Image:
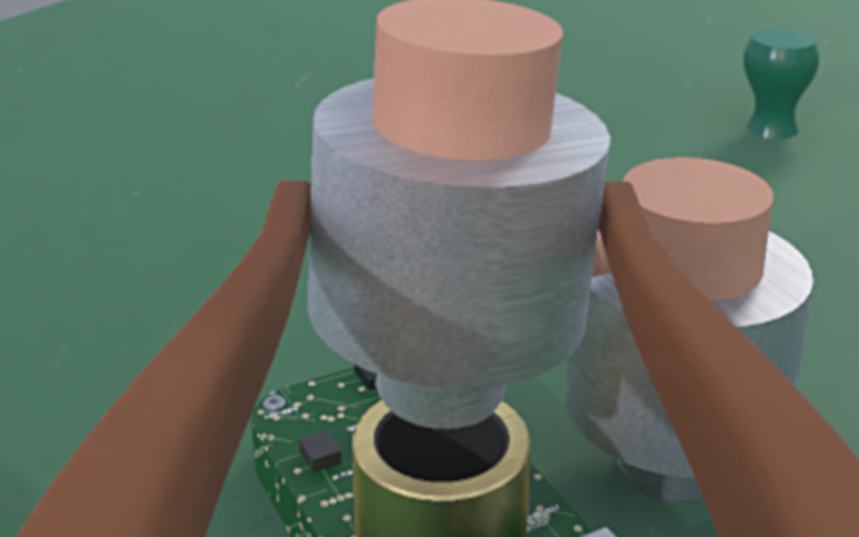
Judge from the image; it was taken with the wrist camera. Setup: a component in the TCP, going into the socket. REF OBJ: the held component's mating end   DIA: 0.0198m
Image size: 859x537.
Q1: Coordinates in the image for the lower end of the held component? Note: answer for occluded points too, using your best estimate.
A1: (440, 390)

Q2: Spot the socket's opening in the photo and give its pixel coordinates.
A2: (441, 436)

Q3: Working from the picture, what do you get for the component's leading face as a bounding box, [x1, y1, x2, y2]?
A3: [379, 356, 500, 428]

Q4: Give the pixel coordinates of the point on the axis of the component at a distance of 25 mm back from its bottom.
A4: (451, 247)

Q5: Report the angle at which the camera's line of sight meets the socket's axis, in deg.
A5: 52

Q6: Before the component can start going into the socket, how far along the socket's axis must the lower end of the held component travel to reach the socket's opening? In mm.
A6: 10.9 mm

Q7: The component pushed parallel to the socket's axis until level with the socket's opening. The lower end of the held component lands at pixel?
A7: (439, 448)

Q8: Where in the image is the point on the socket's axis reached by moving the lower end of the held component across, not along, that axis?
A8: (441, 380)

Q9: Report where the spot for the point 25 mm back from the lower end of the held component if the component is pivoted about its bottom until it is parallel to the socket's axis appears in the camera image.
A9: (440, 248)

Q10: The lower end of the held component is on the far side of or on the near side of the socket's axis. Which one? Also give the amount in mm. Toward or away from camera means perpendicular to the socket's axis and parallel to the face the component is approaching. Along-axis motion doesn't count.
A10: 2.7 mm to the near side

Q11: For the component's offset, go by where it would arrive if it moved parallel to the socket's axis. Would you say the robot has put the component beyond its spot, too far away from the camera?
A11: No

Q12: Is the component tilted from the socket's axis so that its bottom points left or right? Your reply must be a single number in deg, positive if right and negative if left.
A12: -4

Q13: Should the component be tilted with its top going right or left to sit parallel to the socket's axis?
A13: left
